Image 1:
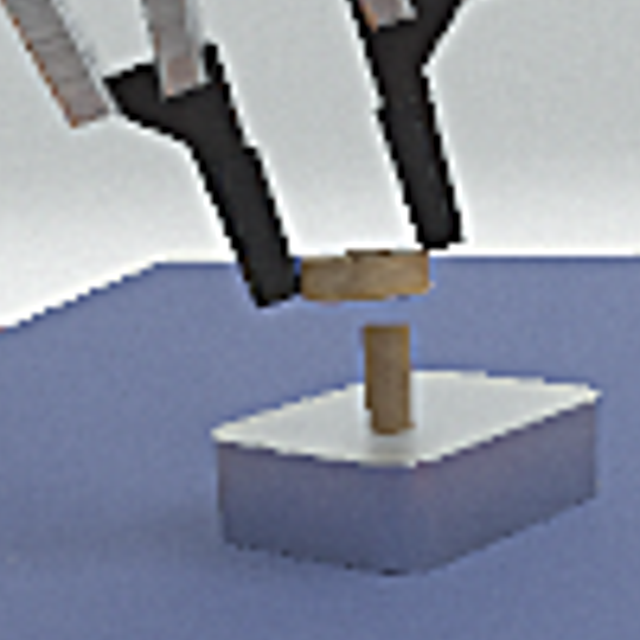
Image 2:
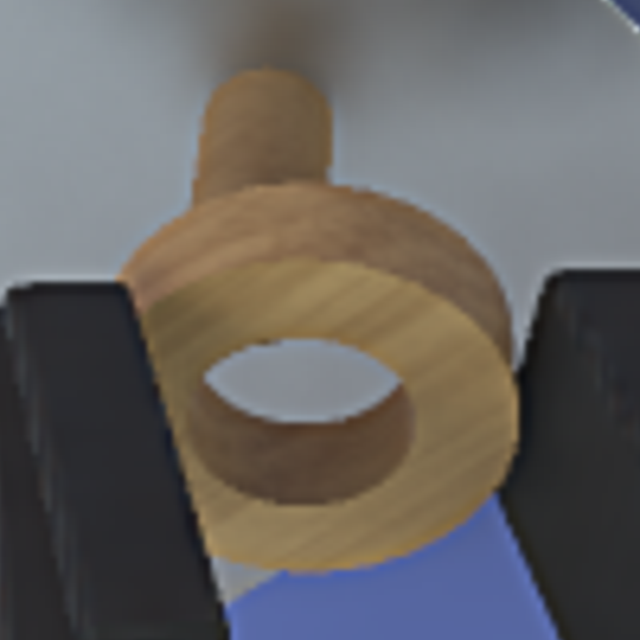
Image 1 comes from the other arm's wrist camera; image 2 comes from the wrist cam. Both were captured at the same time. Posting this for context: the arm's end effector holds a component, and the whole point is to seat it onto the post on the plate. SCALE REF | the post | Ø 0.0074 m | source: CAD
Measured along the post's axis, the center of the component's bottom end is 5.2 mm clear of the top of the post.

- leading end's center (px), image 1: (366, 294)
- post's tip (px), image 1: (385, 325)
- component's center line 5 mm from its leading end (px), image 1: (364, 262)
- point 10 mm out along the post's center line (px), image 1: (382, 262)
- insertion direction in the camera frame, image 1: [0.02, 0.99, 0.15]
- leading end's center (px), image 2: (302, 342)
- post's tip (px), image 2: (250, 288)
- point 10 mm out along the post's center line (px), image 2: (238, 405)
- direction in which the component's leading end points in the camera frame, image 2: [0.20, -0.67, 0.71]
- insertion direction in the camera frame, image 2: [0.22, -0.62, 0.75]
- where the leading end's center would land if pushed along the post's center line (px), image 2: (306, 283)
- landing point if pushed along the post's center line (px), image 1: (368, 327)
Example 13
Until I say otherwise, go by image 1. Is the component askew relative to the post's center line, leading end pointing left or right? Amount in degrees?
1.7° right
